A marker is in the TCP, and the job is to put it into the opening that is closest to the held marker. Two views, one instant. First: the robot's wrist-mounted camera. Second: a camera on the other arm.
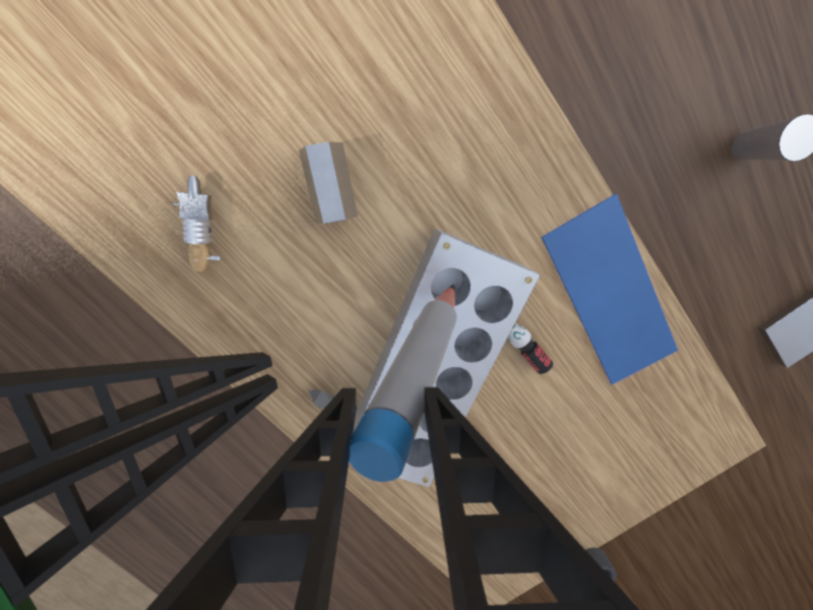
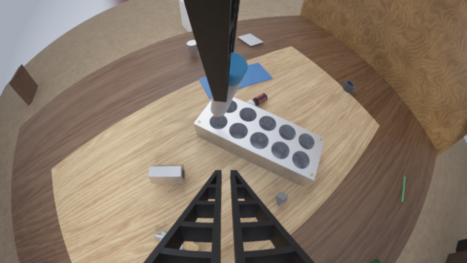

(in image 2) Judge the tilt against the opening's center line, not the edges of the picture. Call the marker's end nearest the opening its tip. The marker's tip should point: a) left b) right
b
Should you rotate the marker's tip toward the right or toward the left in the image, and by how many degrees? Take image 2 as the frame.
Toward the right, 6°
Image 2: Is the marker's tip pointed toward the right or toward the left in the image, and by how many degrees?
Toward the left, 6°
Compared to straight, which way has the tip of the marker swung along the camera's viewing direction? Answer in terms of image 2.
Away from the camera
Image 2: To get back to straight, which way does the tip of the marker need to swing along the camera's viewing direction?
Toward the camera
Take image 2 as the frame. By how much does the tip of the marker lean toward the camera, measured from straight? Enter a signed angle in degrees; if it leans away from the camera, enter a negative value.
-21°
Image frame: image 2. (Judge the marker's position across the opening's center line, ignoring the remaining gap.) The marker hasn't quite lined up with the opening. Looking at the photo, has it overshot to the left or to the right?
It has overshot to the left.
